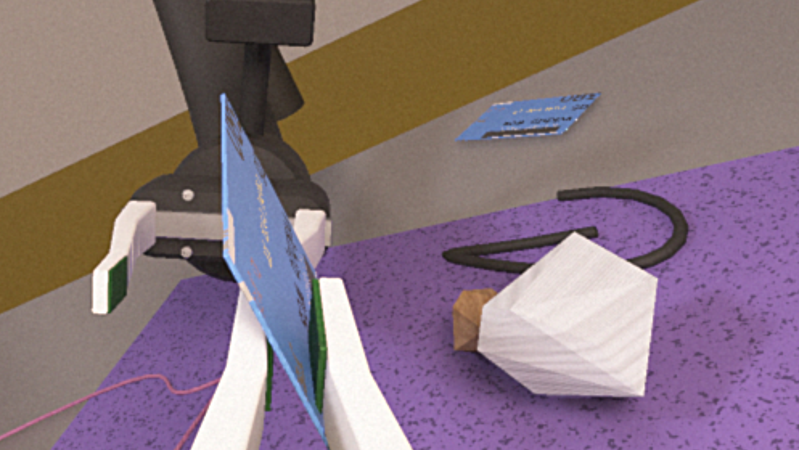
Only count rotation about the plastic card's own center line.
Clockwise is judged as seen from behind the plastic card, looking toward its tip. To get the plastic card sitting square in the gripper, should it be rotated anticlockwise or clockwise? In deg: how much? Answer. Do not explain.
28° clockwise

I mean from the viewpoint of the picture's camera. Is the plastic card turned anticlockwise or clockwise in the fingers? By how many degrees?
28° anticlockwise
